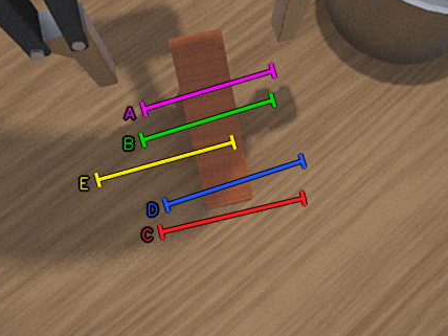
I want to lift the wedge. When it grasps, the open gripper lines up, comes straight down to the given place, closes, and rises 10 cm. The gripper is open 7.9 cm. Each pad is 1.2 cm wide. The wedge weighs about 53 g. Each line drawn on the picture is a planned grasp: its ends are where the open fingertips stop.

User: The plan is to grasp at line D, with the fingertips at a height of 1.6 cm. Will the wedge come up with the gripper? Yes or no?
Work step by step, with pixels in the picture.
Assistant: Open fingertips: (166, 205) and (302, 160)
Way in: clear.
Between the pads: nothing. They close 0.4 cm short of it.
Answer: No
